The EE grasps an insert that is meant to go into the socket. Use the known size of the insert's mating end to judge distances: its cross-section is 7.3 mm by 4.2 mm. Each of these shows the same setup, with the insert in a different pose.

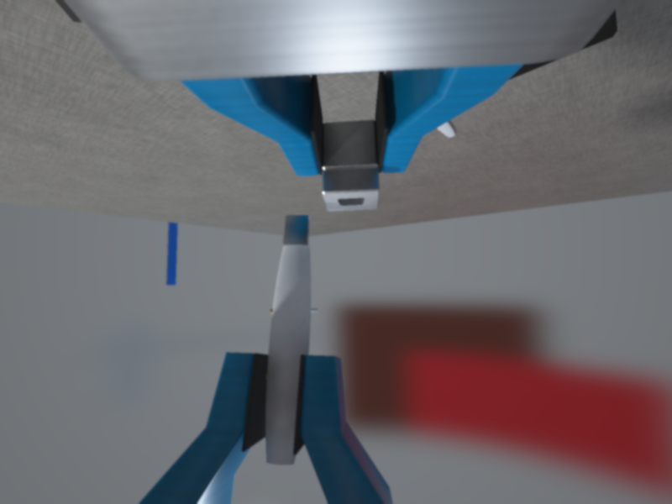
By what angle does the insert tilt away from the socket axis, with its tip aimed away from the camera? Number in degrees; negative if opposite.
0

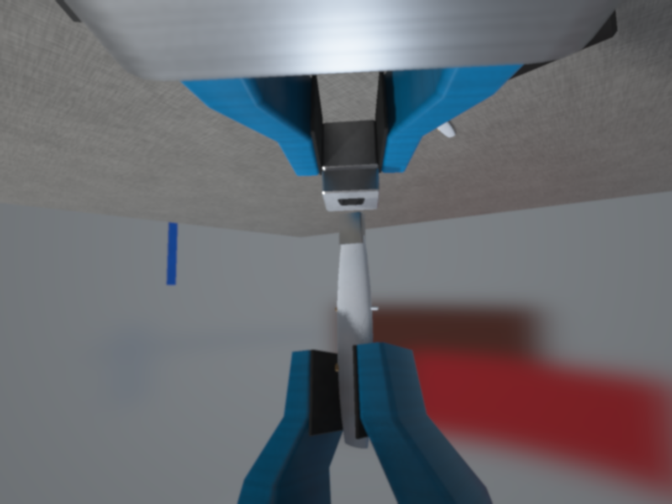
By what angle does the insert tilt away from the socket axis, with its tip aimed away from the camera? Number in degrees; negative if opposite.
-10

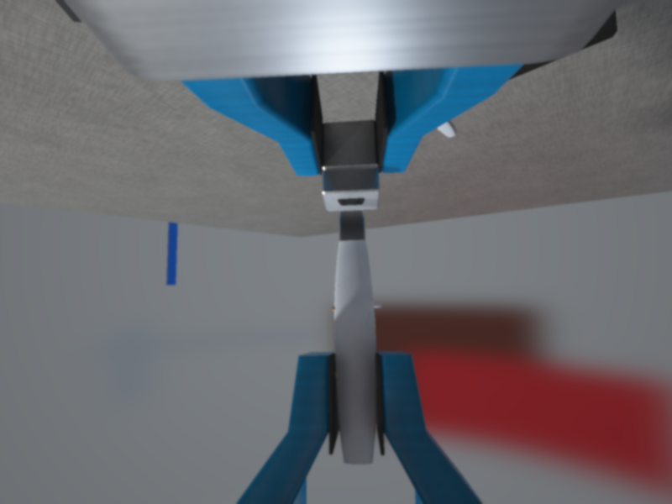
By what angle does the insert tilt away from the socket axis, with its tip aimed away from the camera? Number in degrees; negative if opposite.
0
